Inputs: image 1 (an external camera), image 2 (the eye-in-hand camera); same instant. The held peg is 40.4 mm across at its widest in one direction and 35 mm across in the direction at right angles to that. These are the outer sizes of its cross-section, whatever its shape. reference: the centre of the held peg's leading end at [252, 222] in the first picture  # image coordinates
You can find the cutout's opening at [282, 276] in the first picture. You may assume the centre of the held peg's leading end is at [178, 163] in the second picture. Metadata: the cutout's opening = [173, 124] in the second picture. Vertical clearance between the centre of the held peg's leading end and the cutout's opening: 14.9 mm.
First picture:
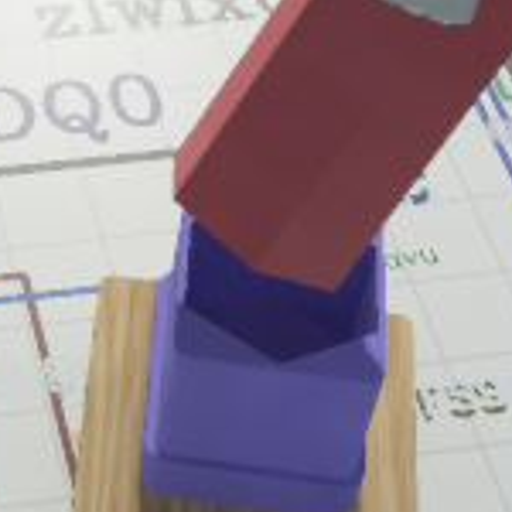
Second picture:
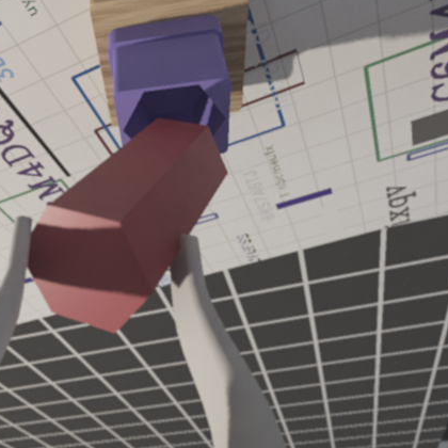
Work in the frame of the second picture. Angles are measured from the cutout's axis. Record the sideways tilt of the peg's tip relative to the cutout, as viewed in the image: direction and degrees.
Right, 20°
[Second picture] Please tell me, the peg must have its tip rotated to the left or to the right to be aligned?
To the left.
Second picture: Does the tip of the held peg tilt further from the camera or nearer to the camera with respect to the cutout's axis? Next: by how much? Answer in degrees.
27° further
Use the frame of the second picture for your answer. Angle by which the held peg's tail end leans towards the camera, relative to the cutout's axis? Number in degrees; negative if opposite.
27
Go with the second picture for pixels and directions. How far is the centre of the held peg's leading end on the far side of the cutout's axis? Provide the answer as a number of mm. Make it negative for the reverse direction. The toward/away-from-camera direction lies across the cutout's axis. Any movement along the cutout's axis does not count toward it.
8
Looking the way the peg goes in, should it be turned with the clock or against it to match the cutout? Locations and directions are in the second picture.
Against it
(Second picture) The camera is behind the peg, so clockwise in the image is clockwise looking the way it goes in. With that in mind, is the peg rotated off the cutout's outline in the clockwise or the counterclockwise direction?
It's rotated off in the clockwise direction.
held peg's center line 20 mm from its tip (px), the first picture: [310, 140]
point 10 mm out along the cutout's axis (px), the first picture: [290, 243]
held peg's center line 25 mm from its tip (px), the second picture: [157, 186]
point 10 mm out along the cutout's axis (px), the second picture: [176, 140]
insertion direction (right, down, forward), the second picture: [0.00, -0.75, 0.66]
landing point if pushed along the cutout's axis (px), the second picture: [175, 138]
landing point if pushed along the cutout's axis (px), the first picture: [241, 271]
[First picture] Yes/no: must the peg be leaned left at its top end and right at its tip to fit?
yes
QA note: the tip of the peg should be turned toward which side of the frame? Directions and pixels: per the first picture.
Right
